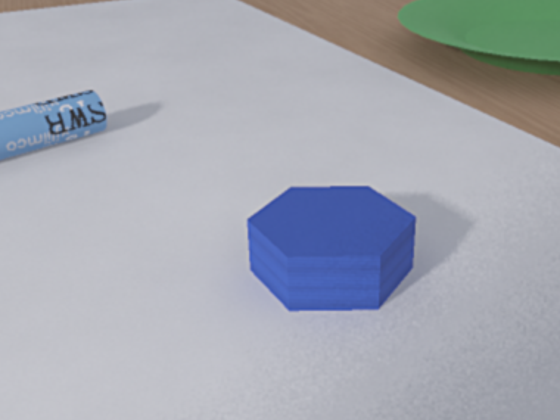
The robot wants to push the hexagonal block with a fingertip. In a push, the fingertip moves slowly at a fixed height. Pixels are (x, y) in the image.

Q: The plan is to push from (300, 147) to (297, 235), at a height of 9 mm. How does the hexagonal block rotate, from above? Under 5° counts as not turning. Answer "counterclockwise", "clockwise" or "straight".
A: counterclockwise
